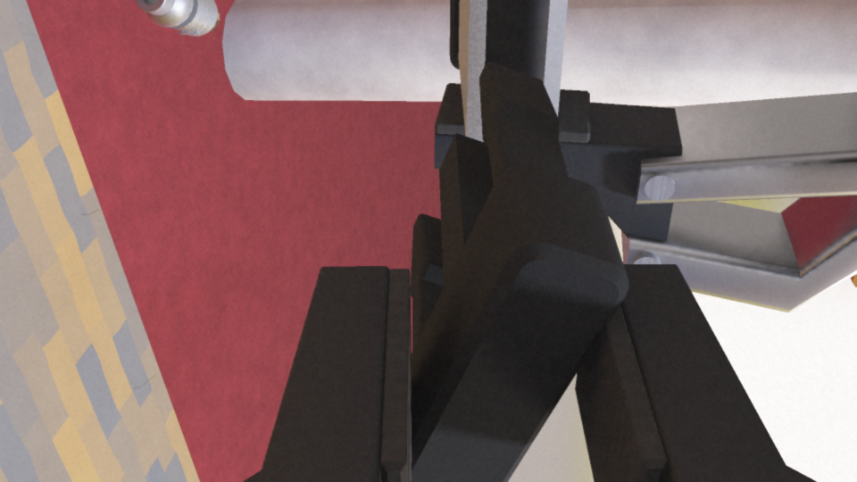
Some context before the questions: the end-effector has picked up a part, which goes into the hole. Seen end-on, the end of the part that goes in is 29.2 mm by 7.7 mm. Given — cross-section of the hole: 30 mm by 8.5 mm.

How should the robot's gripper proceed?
Turn the part 20.9 degrees counterclockwise, as seen from its tail end. Move the part 8.2 mm right and 9.2 mm toward the camera. Then push it straight in.
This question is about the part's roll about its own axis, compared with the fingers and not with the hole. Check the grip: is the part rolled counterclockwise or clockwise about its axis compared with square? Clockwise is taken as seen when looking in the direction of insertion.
Clockwise
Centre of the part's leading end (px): (474, 159)
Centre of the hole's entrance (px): (516, 34)
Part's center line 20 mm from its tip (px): (484, 247)
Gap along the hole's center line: 16.1 mm
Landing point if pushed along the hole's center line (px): (469, 104)
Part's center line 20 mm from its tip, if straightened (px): (484, 246)
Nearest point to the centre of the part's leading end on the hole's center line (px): (528, 82)
